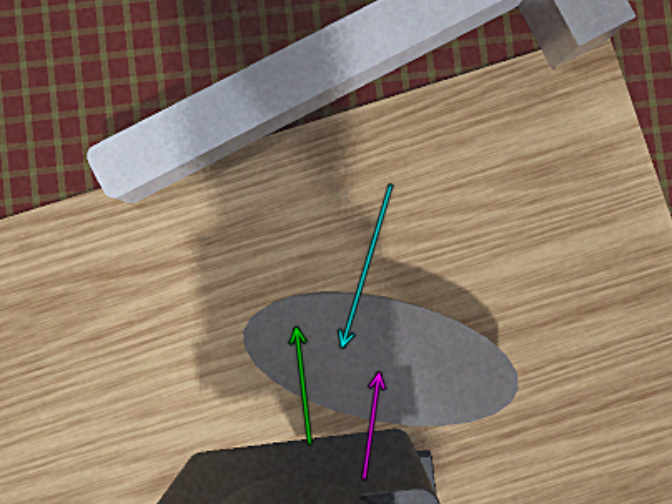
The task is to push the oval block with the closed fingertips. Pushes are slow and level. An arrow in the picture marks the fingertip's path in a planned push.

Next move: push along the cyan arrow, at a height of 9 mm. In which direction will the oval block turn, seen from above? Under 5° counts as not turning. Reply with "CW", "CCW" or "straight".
CCW
